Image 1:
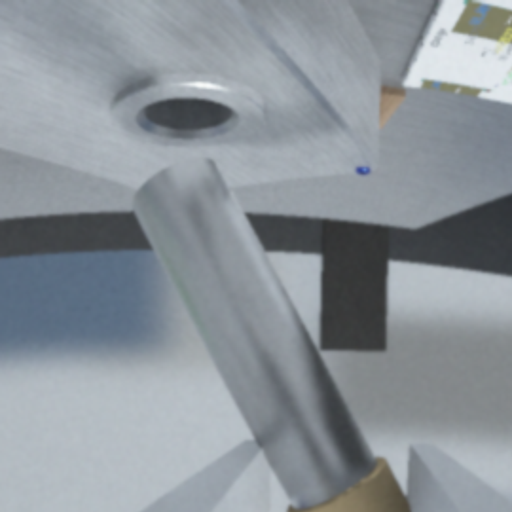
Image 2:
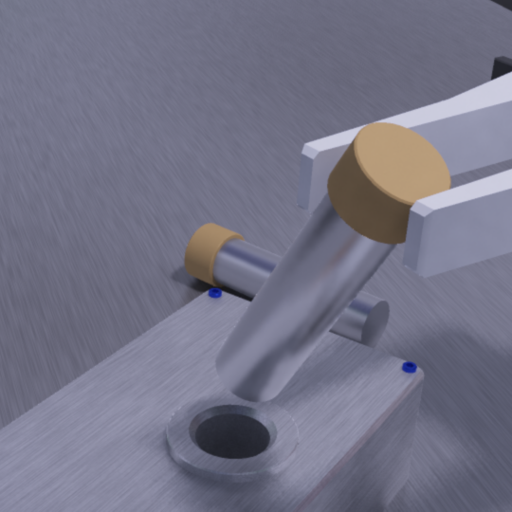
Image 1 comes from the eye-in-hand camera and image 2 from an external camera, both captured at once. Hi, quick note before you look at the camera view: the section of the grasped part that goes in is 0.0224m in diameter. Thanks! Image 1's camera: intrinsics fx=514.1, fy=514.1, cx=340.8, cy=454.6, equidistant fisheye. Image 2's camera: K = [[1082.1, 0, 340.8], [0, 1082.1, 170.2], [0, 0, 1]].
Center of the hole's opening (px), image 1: [187, 120]
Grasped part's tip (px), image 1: [174, 186]
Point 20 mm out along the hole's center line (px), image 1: [181, 191]
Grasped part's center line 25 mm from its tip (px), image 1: [219, 271]
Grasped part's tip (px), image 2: [250, 368]
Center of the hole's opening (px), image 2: [233, 430]
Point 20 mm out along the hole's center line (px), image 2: [237, 375]
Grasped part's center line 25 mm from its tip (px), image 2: [284, 323]
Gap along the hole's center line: 20 mm
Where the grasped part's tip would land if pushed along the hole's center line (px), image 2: [245, 424]
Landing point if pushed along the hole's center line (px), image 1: [181, 112]
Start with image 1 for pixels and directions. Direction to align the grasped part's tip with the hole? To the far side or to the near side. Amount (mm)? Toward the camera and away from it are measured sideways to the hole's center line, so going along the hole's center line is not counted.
Far side, 5 mm
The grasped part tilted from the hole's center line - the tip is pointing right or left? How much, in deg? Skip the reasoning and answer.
Left, 27°
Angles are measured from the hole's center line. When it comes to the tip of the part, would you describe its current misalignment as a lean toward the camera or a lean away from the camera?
Away
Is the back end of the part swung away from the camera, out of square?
No
